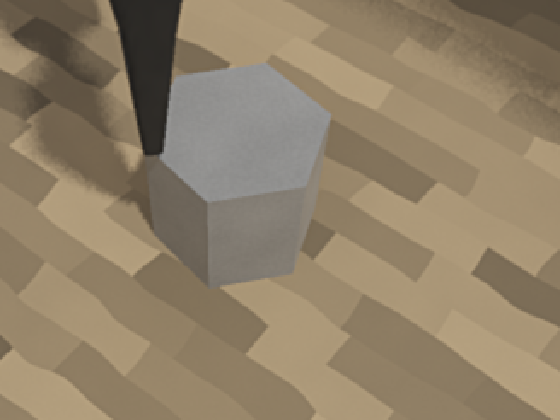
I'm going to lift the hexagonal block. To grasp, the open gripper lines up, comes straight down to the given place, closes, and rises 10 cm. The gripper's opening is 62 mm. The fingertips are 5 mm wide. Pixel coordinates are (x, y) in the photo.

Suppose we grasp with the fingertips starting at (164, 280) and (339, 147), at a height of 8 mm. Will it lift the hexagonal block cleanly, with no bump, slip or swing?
Yes
